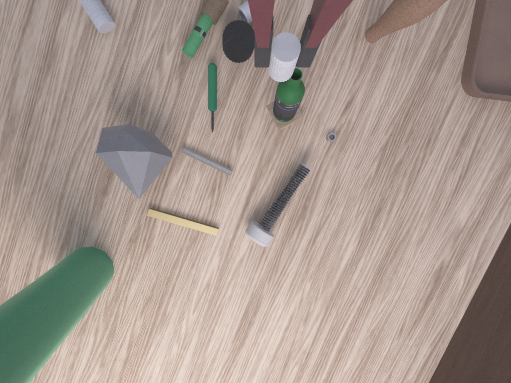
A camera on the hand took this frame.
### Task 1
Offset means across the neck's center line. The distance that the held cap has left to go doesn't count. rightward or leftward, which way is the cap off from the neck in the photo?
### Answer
leftward

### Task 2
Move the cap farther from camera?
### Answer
Yes
